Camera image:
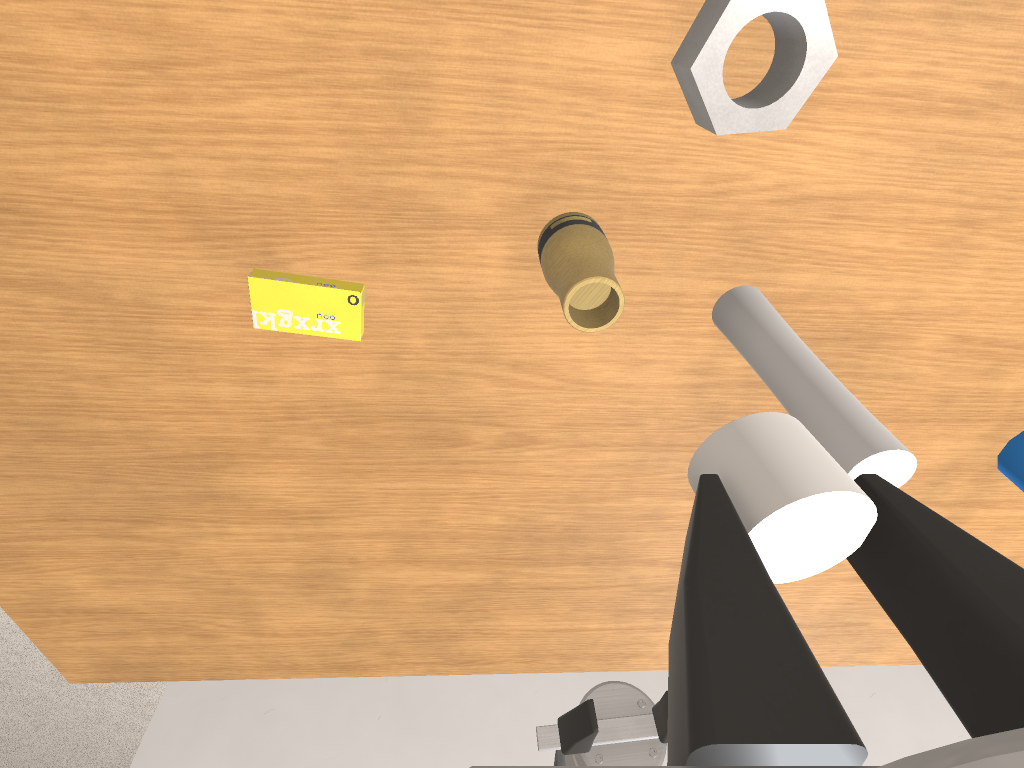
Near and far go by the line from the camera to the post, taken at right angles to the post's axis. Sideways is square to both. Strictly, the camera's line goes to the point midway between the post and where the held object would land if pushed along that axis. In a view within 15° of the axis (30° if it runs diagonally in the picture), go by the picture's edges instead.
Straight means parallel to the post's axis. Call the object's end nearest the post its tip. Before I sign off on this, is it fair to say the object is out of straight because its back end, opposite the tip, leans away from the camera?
Yes

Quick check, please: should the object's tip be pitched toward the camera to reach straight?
No

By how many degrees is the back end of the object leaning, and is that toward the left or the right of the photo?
4°, toward the right.

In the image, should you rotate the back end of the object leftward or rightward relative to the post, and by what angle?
Leftward, 4°

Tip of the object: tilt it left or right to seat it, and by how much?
Right by 4°

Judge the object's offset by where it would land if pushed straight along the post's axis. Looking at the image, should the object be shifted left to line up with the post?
Yes
